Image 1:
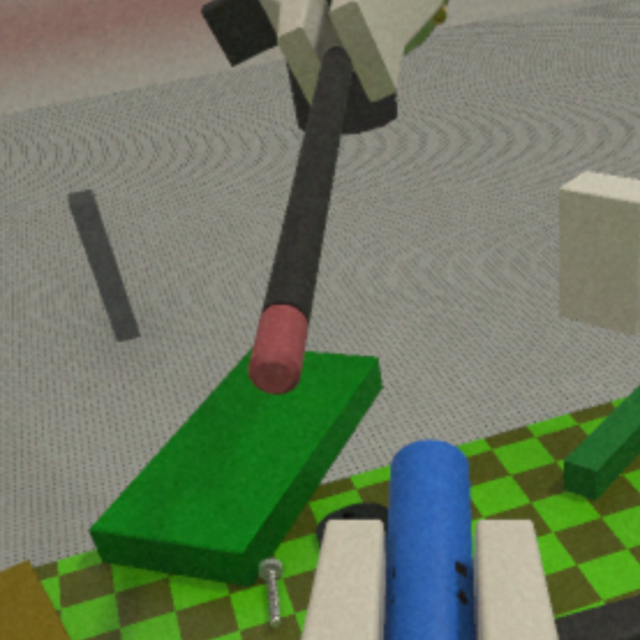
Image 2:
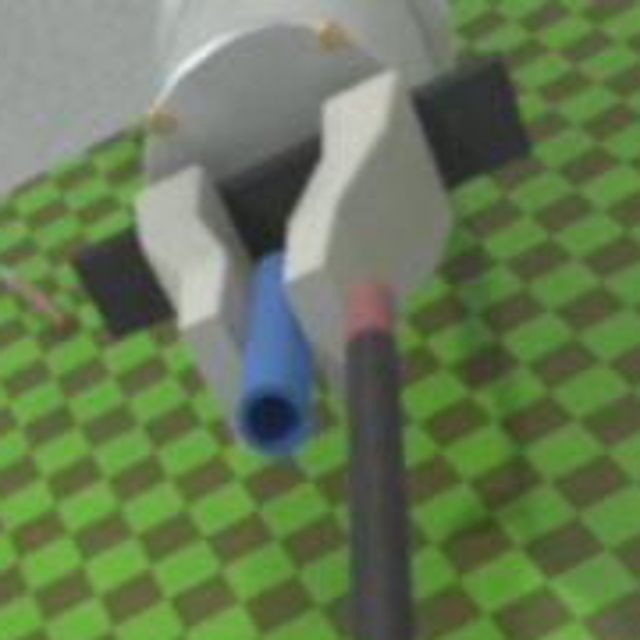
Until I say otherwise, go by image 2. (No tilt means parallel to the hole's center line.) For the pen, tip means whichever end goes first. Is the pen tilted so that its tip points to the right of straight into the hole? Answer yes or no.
no

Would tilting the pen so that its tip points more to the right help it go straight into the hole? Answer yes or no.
yes

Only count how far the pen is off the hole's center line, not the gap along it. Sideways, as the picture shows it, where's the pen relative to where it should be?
Too far right

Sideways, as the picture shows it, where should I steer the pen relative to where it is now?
Further left

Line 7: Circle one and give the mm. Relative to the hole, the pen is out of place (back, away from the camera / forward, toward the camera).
Forward, toward the camera, 21 mm

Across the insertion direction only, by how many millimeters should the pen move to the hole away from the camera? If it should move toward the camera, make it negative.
+21 mm

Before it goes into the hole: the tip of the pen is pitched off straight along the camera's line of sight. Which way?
Toward the lens
